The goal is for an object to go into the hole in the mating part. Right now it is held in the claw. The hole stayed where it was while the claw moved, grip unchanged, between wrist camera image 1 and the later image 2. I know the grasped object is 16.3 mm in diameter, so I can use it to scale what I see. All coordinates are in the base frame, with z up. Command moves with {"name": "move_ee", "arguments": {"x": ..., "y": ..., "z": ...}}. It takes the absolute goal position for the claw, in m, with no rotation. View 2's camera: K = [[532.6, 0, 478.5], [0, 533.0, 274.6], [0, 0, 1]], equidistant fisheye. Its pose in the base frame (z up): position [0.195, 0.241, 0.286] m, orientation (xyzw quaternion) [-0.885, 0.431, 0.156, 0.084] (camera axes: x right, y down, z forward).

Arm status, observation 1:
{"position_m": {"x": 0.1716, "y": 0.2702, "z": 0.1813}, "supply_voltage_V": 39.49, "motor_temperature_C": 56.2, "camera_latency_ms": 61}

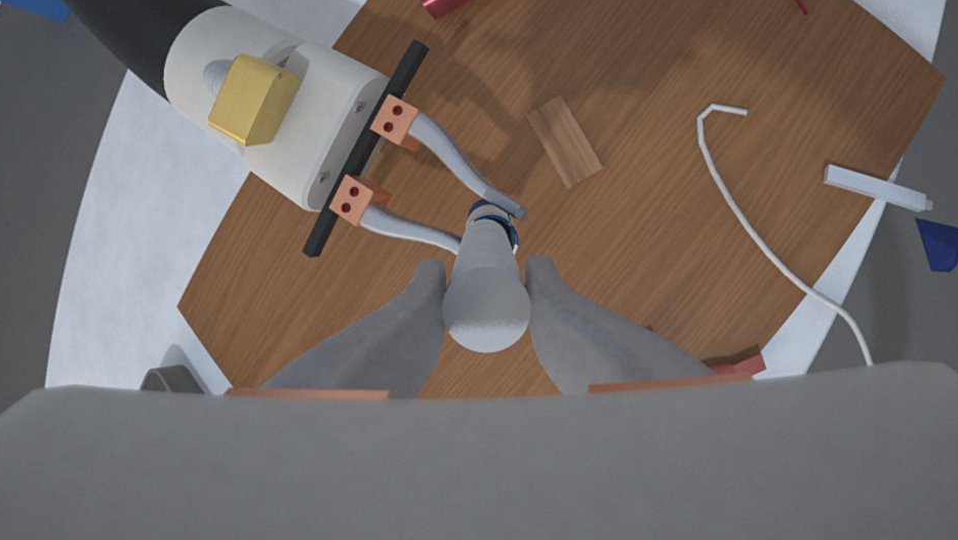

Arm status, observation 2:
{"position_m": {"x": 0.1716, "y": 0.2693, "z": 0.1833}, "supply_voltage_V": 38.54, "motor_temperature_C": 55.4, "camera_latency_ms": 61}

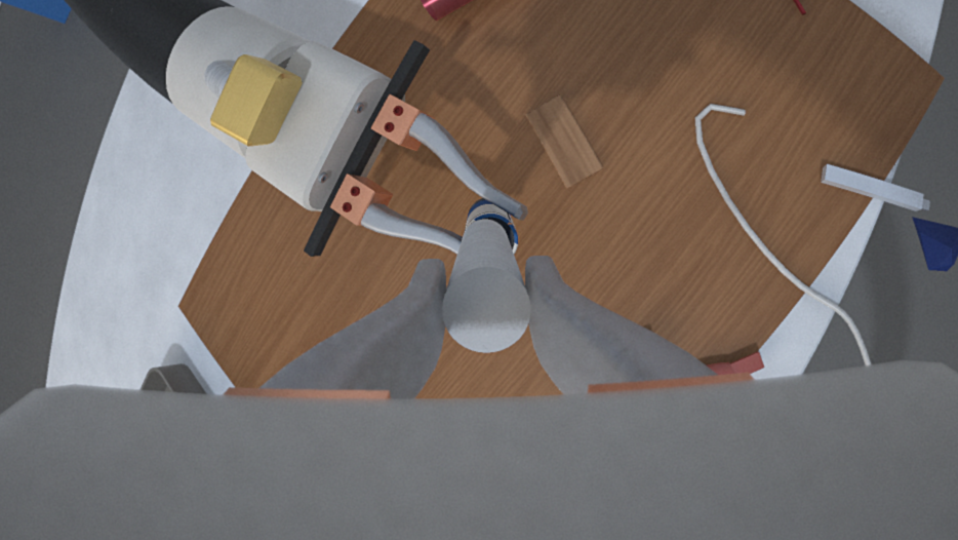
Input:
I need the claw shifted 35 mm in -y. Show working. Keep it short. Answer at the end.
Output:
Now at {"x": 0.1716, "y": 0.2693, "z": 0.1833}
Move by {"x": 0.0000, "y": -0.0350, "z": 0.0000}
x: 0.1716 + 0.0000 = 0.1716
y: 0.2693 - 0.0350 = 0.2343
z: 0.1833 + 0.0000 = 0.1833
Answer: {"name": "move_ee", "arguments": {"x": 0.1716, "y": 0.2343, "z": 0.1833}}
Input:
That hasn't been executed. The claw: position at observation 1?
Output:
{"x": 0.1716, "y": 0.2702, "z": 0.1813}
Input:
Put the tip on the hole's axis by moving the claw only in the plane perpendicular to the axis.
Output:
{"name": "move_ee", "arguments": {"x": 0.1727, "y": 0.2677, "z": 0.1826}}
